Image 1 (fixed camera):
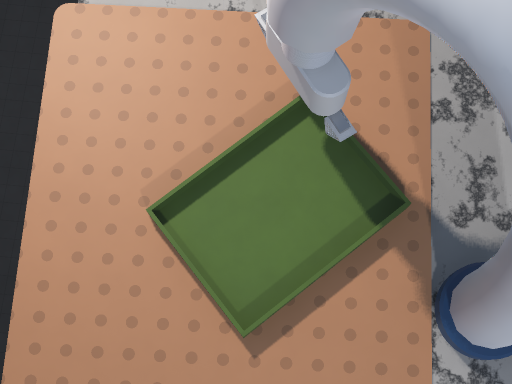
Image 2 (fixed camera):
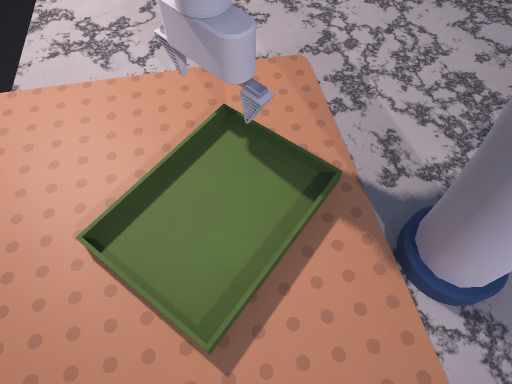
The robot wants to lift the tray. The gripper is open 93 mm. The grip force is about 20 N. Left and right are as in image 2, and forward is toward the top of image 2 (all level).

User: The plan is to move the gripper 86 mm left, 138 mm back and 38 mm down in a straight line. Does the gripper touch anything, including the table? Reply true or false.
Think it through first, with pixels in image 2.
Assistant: Path of the gripper's tip: [214, 97] to [115, 235]
Height above the table: 47 mm to 9 mm
Nothing is in the way.
Answer: false
